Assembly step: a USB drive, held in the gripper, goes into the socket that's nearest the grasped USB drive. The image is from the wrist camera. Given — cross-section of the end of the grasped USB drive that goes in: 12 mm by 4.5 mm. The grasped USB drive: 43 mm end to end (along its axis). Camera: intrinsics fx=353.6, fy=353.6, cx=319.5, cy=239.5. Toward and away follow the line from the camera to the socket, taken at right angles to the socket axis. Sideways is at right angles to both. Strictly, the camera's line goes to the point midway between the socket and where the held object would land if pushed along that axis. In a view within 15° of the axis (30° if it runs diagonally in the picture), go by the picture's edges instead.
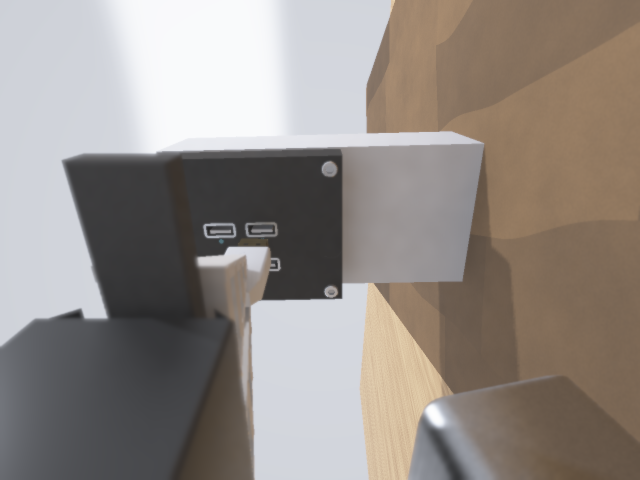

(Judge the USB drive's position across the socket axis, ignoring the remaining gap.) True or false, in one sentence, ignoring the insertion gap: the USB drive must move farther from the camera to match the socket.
False, it must not move farther from the camera.
